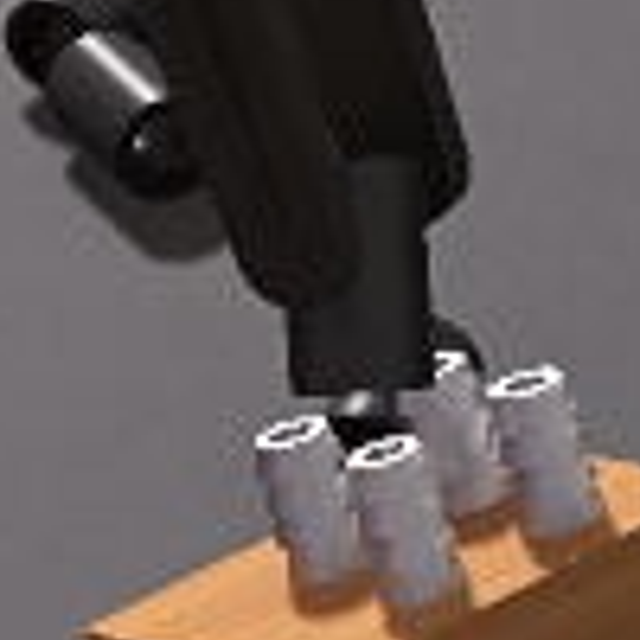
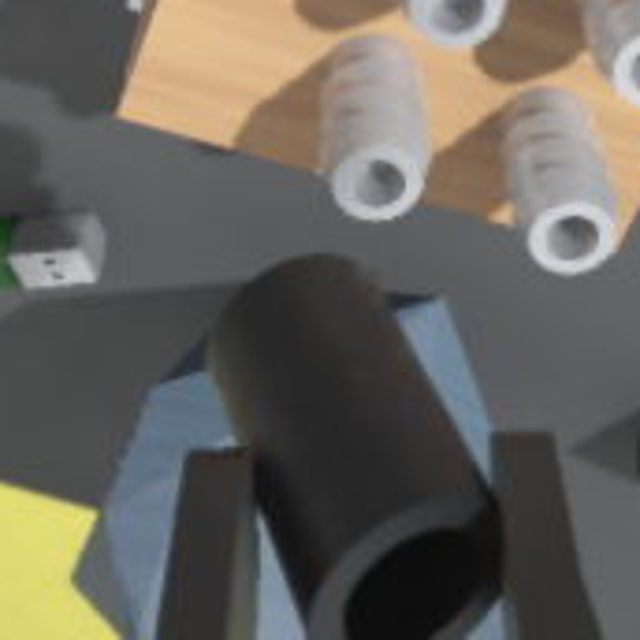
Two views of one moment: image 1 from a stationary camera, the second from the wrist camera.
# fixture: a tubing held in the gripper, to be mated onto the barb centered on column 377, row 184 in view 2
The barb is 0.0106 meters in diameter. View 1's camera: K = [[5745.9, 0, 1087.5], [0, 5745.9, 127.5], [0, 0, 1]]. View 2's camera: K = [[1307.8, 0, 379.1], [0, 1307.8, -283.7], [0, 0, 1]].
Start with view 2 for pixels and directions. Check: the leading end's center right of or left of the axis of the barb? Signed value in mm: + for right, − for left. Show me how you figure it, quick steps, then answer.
Leading end at (295, 328), barb at (377, 184)
Gap along the axis ≈ 10.3 mm
Pushed straight on, it lands at (296, 243)
Its miss has a component of 81.4 px left
Scale that way ≈ 10.76 px/mm
Offset = 81.4 / 10.76 = 7.6 mm
=> -7.6
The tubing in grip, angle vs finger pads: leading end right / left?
Left
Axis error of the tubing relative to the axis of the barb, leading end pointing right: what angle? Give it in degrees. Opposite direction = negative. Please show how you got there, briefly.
Leading end at (295, 328)
20 mm back along its center line: (385, 525)
If it were straight, that would be at (290, 544)
The difference has a component of 94.7 px right
At about 13.82 px/mm, that's 94.7 / 13.82 = 6.9 mm
Its rear end leans asin(6.9 / 20) = 20° that way, so its leading end points left
=> -20
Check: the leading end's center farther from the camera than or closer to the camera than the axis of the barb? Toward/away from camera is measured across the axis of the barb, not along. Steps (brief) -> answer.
View 2: leading end at (295, 328), barb at (377, 184)
View 1: leading end at (363, 392), barb at (382, 452)
Let g be the gap along the axis, d the offset away from view 2's camera, and s the offset to the right in view 2
s ≈ -7.6 mm
In view 2 it looks 11.2 mm out along the axis: 0.63 g + 0.77 d + 0.04 s = 11.2
In view 1 it looks 6.9 mm out along the axis: 0.95 g - 0.2 d + 0.22 s = 6.9
Solving: g = 10.4 mm, d = 6.4 mm
=> Farther
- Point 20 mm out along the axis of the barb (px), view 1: (332, 287)
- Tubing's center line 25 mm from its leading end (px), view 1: (349, 163)
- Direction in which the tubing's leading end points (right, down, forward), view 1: [0.07, 1.00, -0.01]
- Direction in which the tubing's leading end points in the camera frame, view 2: [-0.38, -0.31, 0.87]
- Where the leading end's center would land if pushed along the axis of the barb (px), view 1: (389, 478)
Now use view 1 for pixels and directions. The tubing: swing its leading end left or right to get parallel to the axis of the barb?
Right
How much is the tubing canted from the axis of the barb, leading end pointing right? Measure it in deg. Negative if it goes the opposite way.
-13
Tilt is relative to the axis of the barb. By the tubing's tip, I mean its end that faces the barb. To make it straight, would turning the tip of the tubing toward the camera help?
No
